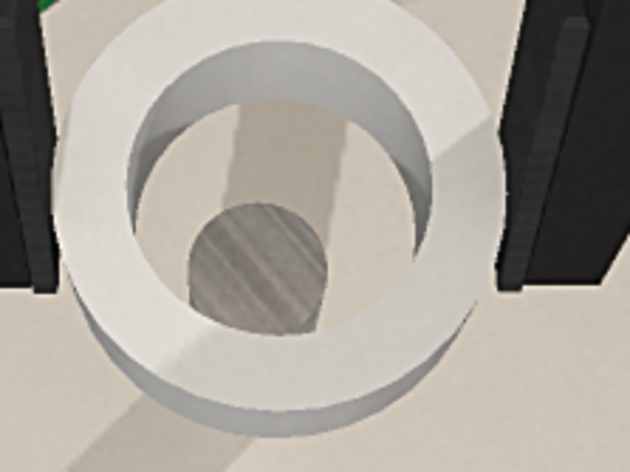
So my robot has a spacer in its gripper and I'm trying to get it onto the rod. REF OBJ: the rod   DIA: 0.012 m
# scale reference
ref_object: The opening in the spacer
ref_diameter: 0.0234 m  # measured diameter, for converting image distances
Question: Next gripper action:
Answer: It's lined up and straight, so push it straight on.
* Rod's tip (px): (257, 270)
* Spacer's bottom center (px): (275, 232)
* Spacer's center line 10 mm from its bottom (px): (278, 200)
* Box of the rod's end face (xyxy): [187, 202, 327, 338]
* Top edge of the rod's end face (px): (258, 202)
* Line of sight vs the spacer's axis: 15°
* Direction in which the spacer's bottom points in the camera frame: [-0.03, 0.24, 0.97]
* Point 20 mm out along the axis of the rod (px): (262, 208)
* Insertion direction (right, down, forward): [-0.03, 0.24, 0.97]
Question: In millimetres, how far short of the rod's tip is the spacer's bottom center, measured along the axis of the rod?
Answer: Hard to tell from nearly end-on: about 0 to 15 mm. A side view would help.
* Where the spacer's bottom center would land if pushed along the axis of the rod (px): (273, 247)
